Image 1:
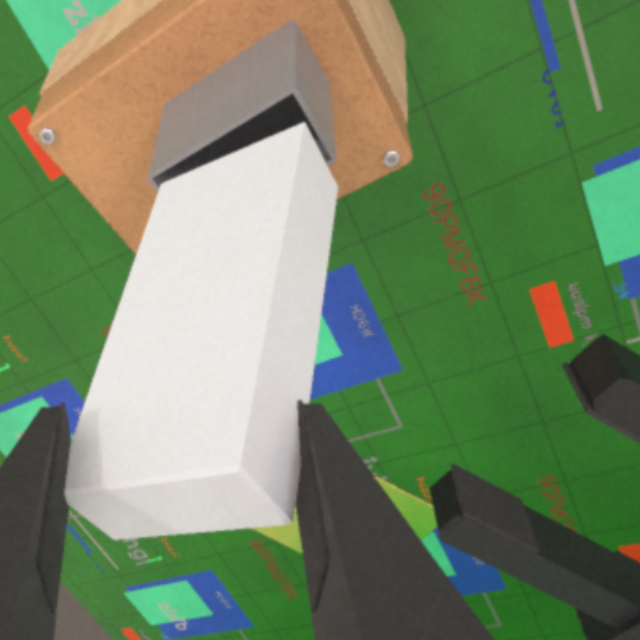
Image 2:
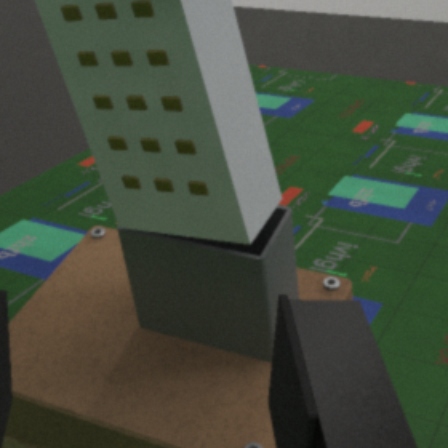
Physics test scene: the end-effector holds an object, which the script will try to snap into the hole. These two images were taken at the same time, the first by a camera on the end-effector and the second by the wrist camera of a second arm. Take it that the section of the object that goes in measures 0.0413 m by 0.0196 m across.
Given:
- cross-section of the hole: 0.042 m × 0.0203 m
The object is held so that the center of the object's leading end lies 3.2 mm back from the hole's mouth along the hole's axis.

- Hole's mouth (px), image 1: (239, 169)
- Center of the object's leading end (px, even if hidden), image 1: (247, 183)
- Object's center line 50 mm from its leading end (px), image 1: (212, 326)
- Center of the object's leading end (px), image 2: (200, 215)
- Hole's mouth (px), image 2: (203, 218)
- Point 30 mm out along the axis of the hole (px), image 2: (189, 126)
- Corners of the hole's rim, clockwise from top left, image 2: (154, 185), (287, 209), (260, 256), (120, 226)
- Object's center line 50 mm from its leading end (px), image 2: (148, 50)
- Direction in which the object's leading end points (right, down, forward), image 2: [0.26, 0.86, 0.45]
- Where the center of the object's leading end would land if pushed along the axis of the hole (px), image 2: (201, 225)
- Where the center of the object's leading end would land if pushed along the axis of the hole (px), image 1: (247, 176)

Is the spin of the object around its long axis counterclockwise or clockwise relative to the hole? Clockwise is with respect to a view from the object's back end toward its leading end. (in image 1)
Clockwise

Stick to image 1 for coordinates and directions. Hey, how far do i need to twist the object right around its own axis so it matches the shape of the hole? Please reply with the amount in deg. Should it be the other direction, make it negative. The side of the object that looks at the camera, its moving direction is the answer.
-3

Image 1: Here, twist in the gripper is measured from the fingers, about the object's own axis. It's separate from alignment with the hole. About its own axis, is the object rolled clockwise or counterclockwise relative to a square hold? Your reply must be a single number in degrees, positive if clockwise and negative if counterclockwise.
-32

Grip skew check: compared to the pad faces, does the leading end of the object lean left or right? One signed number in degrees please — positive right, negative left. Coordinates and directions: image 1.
12

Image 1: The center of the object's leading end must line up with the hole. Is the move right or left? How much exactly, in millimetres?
Left, 2.3 mm

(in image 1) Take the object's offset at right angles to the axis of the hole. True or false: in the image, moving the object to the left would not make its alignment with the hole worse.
True

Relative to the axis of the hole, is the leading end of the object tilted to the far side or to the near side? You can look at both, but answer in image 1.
Near side

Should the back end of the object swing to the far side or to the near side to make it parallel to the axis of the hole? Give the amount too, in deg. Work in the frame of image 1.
Near side, 5 degrees

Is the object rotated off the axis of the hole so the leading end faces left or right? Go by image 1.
Right

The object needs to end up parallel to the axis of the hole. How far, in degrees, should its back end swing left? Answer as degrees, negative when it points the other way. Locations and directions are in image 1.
-7

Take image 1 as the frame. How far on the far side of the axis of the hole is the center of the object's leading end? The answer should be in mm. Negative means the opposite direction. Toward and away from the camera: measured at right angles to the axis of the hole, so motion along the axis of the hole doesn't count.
2.0

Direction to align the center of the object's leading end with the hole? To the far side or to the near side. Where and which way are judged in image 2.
Far side

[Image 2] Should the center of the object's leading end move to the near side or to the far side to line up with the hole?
Far side
